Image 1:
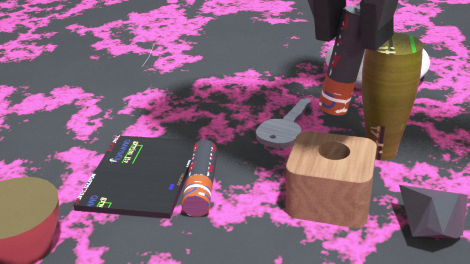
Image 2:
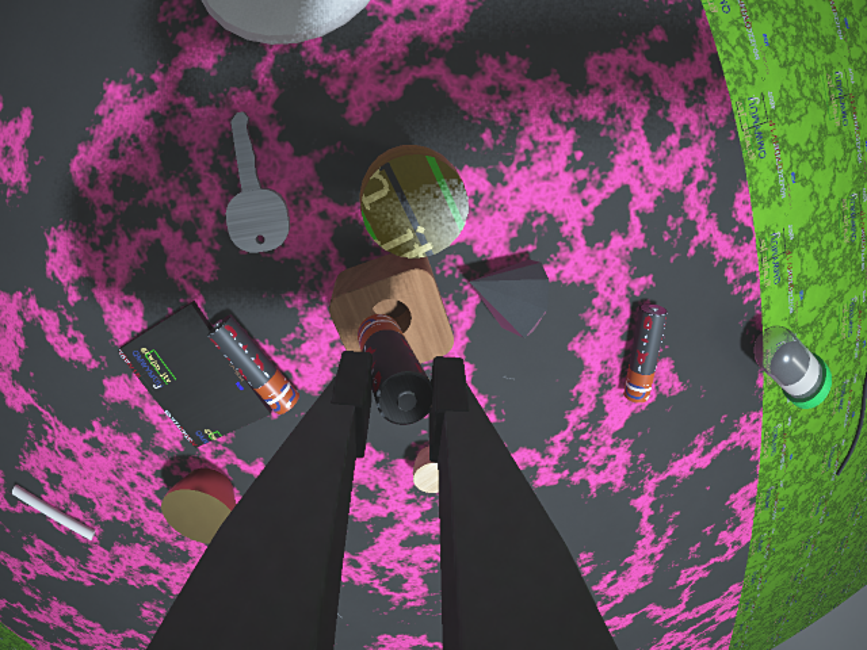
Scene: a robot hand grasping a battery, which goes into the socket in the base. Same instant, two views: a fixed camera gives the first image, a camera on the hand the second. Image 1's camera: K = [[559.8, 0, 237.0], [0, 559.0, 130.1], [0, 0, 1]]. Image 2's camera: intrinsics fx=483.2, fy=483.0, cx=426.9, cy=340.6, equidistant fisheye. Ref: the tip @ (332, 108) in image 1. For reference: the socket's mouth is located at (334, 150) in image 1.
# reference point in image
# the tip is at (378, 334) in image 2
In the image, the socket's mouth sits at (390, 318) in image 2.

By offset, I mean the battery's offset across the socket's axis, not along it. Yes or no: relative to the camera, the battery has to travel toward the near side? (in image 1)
Yes

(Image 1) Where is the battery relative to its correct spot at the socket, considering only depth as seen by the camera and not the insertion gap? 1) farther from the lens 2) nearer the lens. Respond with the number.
1

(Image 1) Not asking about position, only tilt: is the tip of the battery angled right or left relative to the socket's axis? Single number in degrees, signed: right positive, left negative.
-11

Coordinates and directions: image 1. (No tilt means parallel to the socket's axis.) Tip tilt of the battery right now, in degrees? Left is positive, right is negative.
+11°

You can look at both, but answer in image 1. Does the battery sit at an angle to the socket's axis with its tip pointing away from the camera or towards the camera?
Towards

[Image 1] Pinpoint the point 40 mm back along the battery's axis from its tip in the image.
(353, 31)

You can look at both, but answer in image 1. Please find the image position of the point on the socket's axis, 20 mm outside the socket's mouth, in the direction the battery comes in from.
(336, 116)

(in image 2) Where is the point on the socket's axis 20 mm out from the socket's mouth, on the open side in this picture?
(391, 343)

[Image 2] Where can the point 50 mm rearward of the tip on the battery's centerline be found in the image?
(406, 399)

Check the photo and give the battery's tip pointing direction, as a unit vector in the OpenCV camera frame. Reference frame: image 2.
[-0.22, -0.32, 0.92]

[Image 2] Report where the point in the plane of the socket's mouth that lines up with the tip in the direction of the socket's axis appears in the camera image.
(378, 308)

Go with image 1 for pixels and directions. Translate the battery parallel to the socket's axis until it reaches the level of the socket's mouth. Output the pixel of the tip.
(330, 144)

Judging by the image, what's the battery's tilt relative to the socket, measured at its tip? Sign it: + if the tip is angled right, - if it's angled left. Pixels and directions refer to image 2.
-8°

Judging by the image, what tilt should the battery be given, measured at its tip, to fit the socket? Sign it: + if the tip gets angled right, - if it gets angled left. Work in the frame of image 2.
8°

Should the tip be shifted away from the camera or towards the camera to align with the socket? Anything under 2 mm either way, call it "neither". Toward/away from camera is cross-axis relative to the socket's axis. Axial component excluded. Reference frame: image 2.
Away

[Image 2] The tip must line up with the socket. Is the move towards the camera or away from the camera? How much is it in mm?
Away, 4.2 mm
